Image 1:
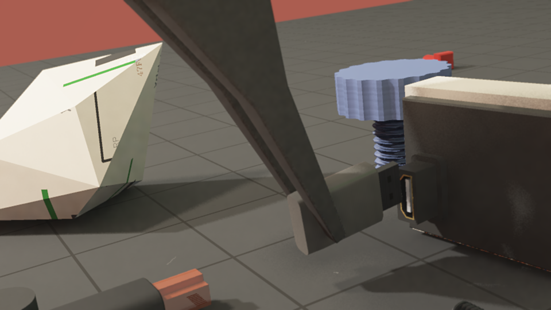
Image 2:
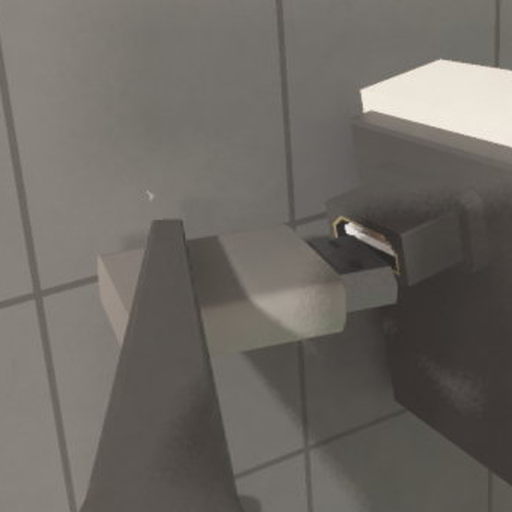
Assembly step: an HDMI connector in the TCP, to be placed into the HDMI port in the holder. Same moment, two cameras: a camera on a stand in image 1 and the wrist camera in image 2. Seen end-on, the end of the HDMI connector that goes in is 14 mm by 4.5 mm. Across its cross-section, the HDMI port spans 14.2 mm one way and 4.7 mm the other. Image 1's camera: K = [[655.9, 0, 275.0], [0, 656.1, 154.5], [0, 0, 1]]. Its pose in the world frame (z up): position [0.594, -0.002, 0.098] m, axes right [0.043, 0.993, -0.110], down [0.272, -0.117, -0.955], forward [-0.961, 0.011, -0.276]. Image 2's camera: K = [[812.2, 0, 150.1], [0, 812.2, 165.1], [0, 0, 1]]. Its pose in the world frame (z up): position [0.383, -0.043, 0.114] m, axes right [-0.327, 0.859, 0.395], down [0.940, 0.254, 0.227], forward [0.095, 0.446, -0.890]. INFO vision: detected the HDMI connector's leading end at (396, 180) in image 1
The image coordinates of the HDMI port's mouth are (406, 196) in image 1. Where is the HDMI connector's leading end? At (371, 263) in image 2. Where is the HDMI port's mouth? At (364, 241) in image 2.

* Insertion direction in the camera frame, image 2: [0.89, -0.34, 0.31]
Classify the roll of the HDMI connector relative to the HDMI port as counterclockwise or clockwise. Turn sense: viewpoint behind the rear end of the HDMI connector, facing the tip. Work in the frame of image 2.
Clockwise
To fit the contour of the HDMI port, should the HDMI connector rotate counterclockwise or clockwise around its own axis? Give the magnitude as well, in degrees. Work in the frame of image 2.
6 deg counterclockwise
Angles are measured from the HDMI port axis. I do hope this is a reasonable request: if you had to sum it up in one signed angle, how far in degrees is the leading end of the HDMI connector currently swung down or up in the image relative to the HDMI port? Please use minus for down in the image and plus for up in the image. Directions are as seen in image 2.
-13°
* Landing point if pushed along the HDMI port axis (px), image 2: (392, 253)
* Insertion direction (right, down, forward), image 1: [0.78, -0.25, 0.57]
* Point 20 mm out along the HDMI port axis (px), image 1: (362, 215)
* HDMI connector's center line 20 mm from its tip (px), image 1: (345, 203)
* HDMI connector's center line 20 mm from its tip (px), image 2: (238, 287)
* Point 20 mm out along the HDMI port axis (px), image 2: (250, 293)
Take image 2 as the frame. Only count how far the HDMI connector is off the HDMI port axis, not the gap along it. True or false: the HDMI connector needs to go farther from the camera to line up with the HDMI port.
True
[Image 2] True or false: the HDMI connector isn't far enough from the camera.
True
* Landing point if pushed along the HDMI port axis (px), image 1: (404, 177)
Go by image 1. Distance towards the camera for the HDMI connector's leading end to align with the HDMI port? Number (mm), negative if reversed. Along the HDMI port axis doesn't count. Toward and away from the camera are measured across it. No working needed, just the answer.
-2.7
